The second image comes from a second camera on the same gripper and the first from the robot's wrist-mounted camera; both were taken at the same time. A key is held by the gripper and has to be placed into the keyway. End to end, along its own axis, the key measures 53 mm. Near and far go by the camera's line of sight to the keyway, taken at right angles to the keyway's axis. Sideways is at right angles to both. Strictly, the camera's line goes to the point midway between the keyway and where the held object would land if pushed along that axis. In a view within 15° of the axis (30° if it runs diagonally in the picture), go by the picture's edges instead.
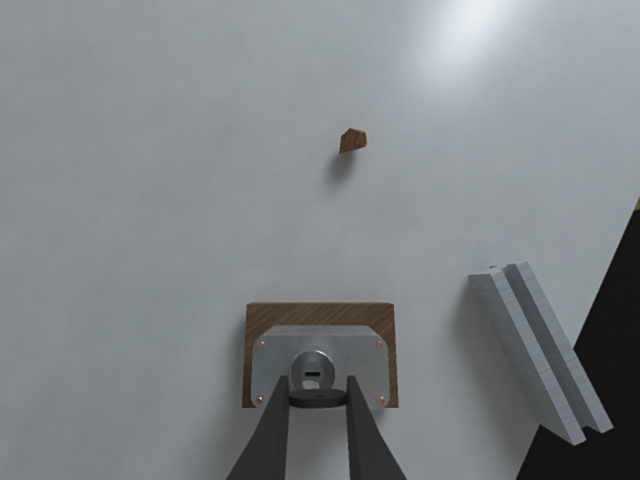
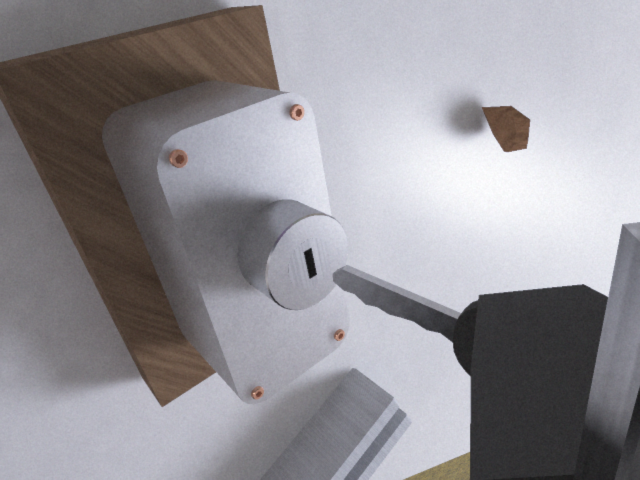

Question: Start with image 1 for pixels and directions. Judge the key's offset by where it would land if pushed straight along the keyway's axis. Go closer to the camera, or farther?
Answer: Closer.
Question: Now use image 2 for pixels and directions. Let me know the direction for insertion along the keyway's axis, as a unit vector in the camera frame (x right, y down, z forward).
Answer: [-0.62, -0.32, 0.72]
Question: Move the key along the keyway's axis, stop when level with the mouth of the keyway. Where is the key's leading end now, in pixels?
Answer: [307, 259]
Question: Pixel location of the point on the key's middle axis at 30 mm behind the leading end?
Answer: [453, 327]
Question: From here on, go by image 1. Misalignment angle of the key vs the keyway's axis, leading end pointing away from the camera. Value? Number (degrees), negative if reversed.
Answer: 13
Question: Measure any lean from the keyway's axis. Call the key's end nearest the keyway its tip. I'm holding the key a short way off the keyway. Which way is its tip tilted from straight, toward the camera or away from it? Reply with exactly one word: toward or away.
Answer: away
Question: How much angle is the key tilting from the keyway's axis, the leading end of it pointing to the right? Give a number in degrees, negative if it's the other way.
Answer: -6
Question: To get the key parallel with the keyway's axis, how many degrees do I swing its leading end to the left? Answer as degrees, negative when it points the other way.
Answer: -6
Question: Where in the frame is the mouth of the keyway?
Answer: [312, 374]
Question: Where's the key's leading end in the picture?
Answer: [308, 382]
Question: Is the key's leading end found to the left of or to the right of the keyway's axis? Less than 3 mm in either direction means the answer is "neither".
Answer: neither
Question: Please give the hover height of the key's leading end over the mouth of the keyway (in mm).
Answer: 11 mm
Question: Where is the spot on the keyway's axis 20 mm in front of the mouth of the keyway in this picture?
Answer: [311, 388]
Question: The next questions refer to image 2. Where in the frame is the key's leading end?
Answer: [335, 275]
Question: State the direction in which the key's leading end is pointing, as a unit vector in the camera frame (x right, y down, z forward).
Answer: [-0.79, -0.32, 0.53]
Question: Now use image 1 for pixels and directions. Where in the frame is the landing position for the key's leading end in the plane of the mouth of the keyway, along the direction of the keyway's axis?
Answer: [309, 375]
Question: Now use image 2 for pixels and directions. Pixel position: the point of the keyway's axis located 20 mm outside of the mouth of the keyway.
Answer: [363, 294]
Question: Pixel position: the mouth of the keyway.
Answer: [310, 263]
